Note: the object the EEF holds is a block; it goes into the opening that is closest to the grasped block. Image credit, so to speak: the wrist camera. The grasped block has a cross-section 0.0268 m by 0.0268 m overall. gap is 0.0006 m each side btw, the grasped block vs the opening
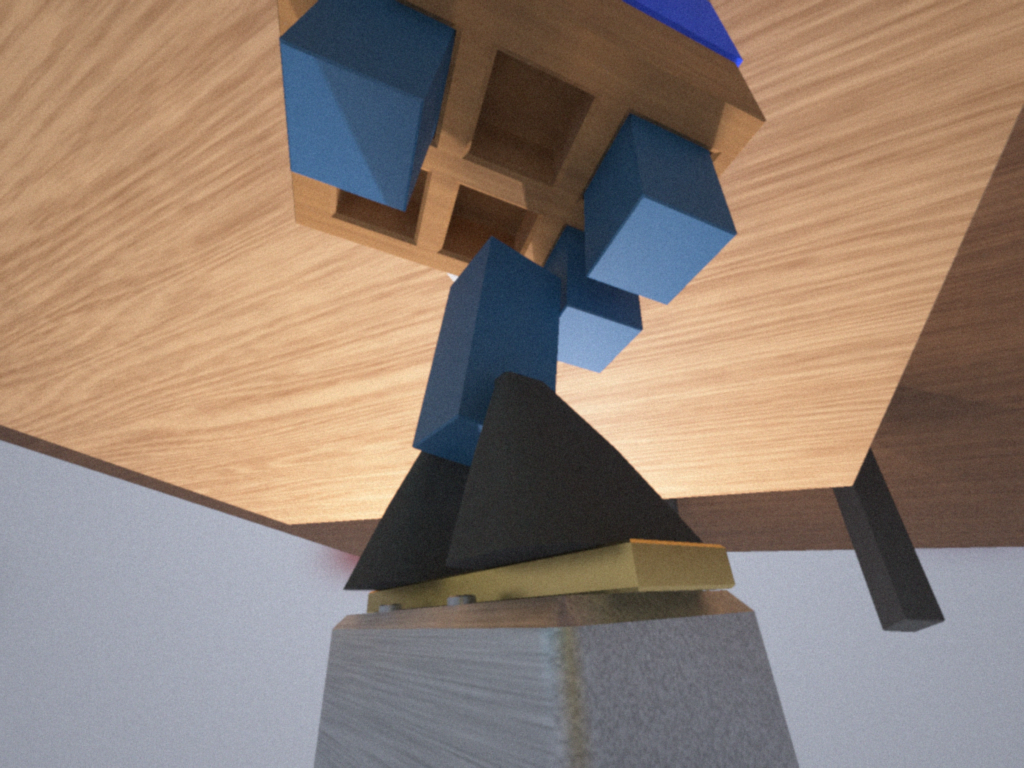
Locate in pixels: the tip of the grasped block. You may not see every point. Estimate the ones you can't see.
[504, 281]

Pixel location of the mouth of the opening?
[487, 234]

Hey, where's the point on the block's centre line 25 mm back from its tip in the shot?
[495, 341]

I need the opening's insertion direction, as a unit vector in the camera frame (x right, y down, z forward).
[0.08, -0.83, 0.55]

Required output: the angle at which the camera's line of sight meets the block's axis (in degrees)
45

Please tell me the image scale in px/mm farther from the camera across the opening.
2.3

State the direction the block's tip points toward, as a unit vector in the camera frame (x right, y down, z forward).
[0.10, -0.85, 0.52]

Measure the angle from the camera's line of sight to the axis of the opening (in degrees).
37

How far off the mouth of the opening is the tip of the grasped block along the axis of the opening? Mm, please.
21.7 mm

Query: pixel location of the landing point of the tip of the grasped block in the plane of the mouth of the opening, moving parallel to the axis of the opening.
[509, 240]

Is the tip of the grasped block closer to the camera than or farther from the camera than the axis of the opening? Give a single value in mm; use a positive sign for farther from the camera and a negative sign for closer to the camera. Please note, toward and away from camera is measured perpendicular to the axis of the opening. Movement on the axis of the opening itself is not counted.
+0.5

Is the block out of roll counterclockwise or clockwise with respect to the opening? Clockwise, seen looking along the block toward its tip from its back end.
clockwise

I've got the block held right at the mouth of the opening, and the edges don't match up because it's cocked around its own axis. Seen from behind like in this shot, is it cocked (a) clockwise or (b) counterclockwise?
a

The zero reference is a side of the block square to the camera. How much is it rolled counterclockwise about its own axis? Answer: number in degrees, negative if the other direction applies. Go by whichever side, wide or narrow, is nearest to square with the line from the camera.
-27

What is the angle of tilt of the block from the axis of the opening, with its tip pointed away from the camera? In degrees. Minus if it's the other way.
-2

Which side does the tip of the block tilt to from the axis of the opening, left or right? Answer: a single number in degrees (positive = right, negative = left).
+1
